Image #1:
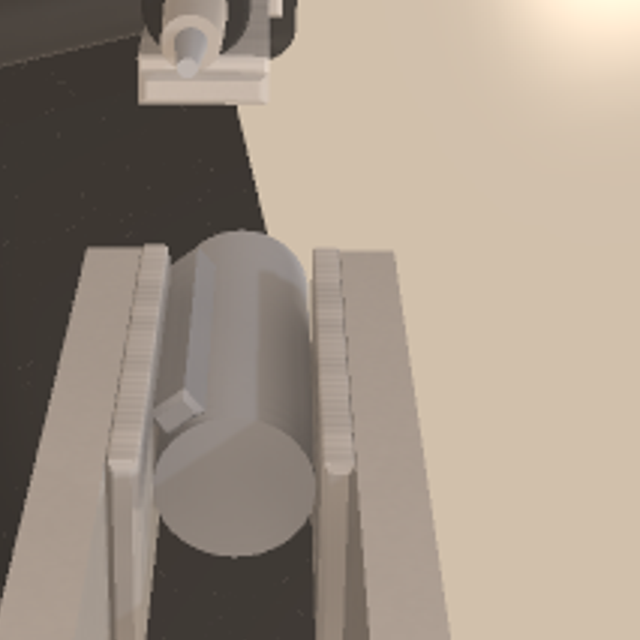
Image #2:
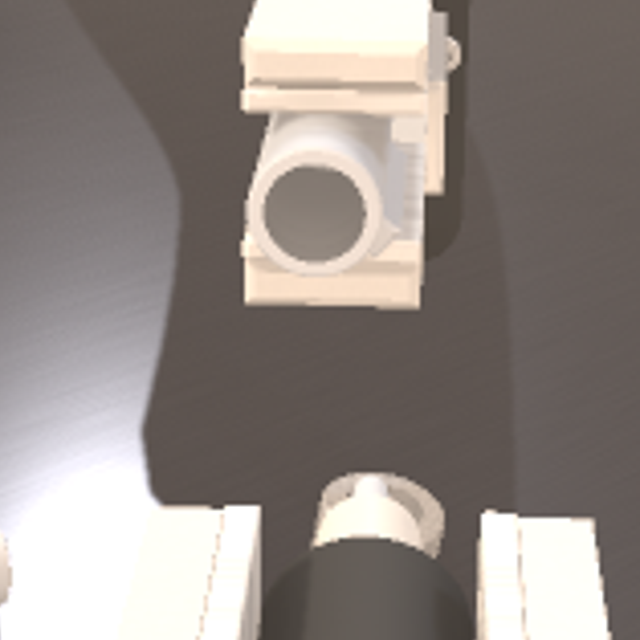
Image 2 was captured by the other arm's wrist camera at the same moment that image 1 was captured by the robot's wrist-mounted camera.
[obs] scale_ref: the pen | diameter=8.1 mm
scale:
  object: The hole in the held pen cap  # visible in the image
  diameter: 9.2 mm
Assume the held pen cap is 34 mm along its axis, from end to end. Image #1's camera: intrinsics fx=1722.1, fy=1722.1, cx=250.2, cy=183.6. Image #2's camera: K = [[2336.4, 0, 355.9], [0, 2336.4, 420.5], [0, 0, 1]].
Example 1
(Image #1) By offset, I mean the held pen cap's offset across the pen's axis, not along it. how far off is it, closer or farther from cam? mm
farther, 5 mm
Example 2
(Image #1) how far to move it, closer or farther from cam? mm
closer, 5 mm
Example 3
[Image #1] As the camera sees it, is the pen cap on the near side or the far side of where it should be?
the far side
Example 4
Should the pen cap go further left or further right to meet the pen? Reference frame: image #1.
left
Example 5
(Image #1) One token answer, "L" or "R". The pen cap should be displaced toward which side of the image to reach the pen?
L
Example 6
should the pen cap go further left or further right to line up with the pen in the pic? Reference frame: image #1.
further left
